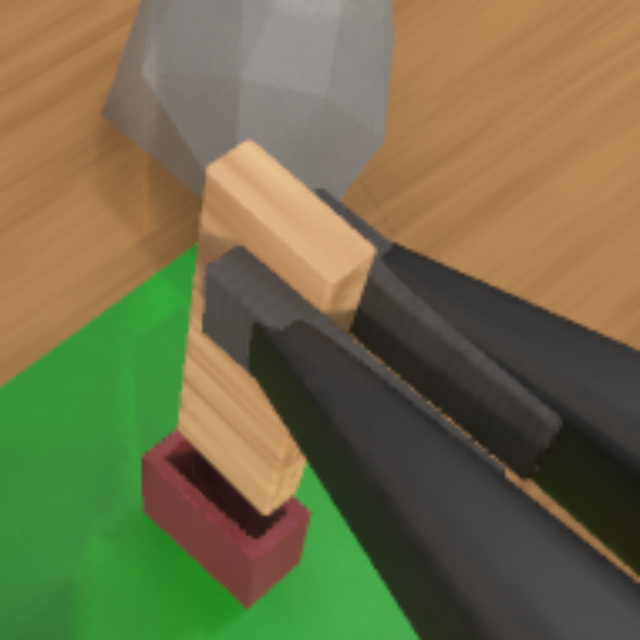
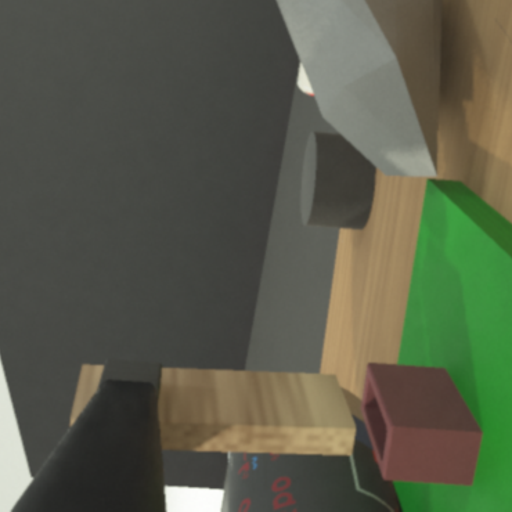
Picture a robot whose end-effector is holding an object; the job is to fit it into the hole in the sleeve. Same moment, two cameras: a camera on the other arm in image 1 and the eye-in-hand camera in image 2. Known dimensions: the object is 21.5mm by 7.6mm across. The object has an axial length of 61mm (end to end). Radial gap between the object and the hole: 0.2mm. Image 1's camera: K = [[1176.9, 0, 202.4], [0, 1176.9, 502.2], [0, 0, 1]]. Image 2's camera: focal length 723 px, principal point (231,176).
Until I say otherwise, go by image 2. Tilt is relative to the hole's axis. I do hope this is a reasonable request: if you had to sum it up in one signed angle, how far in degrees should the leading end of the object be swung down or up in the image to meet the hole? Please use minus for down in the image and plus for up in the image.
-2°
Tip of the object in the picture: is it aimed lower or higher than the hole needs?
higher
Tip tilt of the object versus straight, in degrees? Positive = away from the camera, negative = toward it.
+3°
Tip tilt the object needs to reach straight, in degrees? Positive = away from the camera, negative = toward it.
-3°
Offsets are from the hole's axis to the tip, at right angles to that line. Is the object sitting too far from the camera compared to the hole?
No
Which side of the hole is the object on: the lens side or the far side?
the lens side
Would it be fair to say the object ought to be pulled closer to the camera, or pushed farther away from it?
pushed
